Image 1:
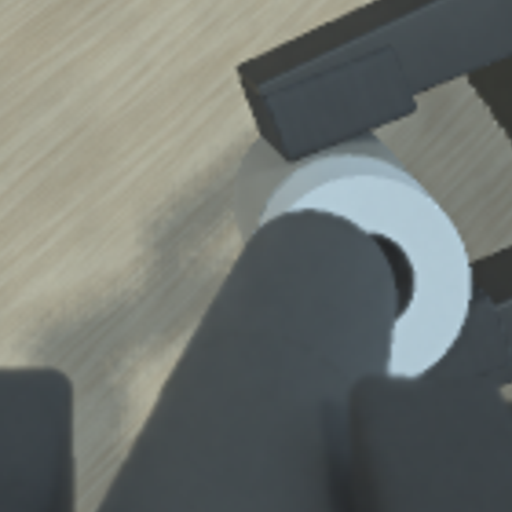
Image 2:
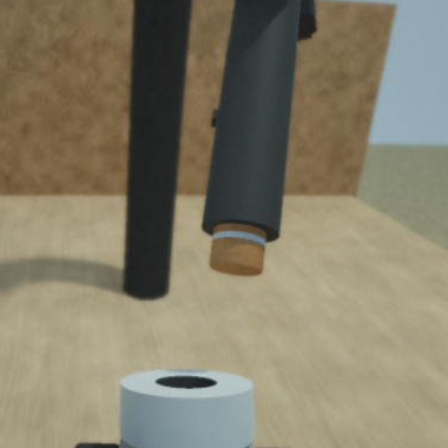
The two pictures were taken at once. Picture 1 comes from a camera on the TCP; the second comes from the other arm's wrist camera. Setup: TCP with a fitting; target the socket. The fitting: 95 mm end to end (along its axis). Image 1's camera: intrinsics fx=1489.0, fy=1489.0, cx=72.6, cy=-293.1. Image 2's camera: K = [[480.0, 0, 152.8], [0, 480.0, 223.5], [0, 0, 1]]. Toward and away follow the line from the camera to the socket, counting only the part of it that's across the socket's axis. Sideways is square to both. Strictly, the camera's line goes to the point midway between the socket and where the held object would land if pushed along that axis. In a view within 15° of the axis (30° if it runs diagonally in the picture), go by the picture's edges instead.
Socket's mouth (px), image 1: (366, 281)
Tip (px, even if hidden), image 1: (320, 273)
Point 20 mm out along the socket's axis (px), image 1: (401, 342)
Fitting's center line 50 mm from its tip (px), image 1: (266, 436)
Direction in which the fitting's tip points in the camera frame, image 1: [0.24, 0.13, 0.96]
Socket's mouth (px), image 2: (186, 381)
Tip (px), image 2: (235, 270)
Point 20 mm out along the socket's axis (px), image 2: (185, 274)
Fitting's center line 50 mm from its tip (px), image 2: (260, 61)
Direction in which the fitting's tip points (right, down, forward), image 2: [-0.16, 0.94, -0.29]
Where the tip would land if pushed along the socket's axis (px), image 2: (236, 377)
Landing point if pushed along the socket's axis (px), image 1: (293, 217)
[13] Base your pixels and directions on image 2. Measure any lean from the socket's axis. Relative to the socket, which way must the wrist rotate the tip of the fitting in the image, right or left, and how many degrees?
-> Right, 8 degrees
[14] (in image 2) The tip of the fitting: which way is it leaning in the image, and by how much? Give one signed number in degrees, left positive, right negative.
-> 8°
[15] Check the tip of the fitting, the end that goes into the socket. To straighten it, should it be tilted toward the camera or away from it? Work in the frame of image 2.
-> Away from it
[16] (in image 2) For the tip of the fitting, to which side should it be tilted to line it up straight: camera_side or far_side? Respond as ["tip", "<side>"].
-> ["tip", "far_side"]
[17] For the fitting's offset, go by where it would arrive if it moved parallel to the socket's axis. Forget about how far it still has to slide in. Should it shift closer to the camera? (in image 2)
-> Yes
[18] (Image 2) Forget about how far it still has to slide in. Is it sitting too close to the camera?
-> No
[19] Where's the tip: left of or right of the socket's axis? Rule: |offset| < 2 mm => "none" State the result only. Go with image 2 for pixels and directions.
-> Right
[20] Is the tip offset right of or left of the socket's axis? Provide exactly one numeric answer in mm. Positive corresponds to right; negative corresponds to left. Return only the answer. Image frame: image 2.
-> 9.7
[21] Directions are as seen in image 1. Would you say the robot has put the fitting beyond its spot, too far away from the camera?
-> No
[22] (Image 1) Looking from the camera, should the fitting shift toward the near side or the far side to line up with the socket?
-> Far side
